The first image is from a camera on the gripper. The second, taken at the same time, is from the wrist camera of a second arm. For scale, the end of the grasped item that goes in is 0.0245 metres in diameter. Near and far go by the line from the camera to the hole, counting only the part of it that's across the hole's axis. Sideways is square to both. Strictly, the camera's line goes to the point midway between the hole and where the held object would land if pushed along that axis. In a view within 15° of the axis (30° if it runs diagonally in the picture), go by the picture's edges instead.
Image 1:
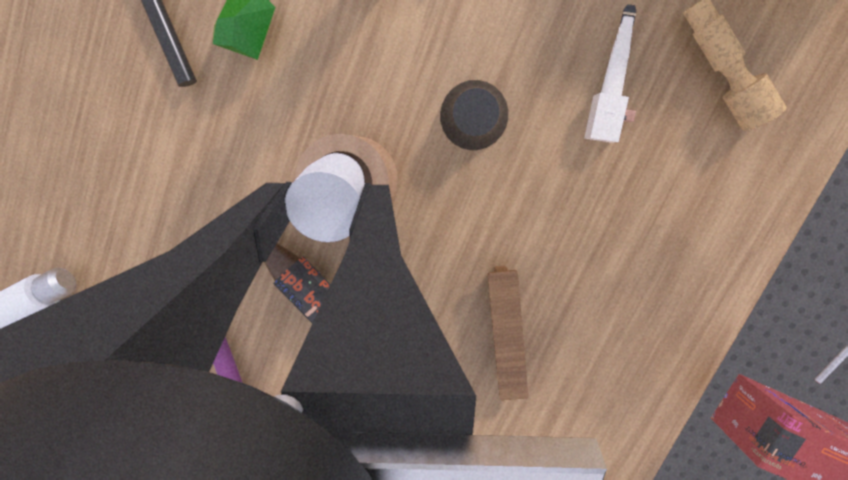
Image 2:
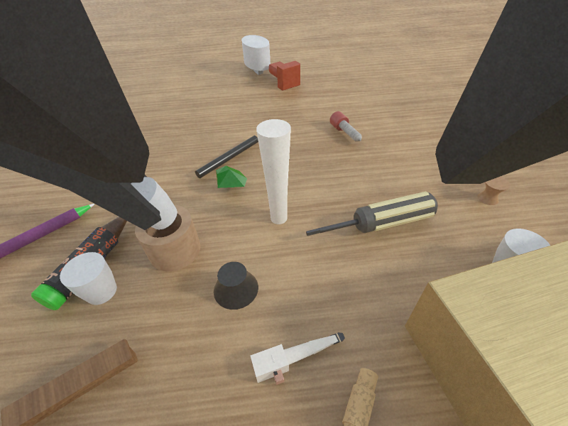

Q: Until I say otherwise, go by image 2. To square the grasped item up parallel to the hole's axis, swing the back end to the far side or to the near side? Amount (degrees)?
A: Far side, 2°
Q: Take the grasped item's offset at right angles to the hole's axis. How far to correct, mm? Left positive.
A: 2 mm
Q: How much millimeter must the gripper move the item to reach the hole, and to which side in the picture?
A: 2 mm to the left
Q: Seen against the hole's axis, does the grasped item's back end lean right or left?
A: Left
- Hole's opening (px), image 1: (341, 182)
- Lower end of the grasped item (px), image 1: (338, 177)
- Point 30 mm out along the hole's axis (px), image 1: (321, 188)
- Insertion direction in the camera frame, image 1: [0.06, -0.19, 0.98]
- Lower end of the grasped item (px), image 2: (164, 216)
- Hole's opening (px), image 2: (163, 223)
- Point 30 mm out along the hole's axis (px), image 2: (149, 191)
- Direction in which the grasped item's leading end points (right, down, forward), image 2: [0.30, 0.53, 0.80]
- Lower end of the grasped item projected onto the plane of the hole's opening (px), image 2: (166, 222)
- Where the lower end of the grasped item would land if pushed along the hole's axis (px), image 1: (341, 177)
